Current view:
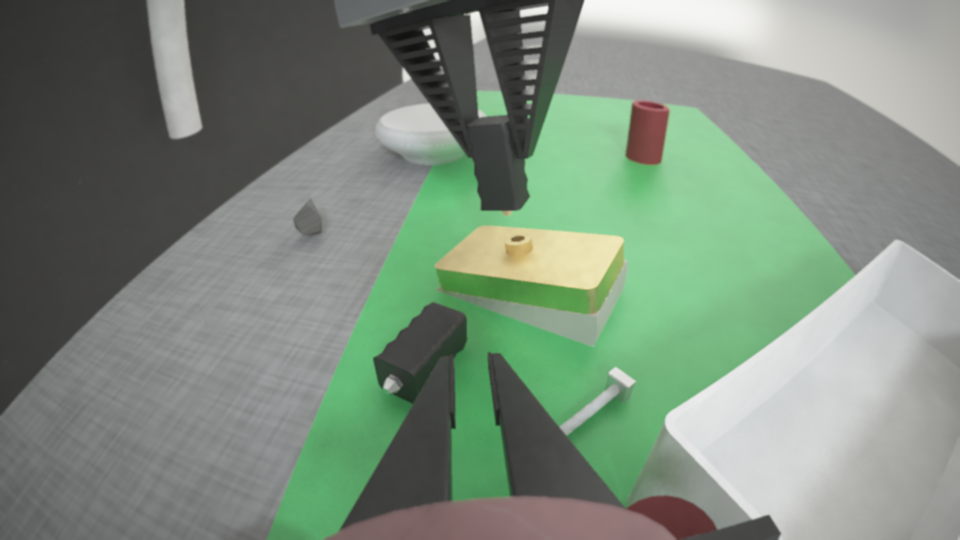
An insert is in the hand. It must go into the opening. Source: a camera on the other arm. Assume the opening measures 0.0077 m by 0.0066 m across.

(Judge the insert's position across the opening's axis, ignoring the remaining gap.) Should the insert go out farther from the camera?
Yes
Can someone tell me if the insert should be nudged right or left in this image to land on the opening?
It should be nudged right.
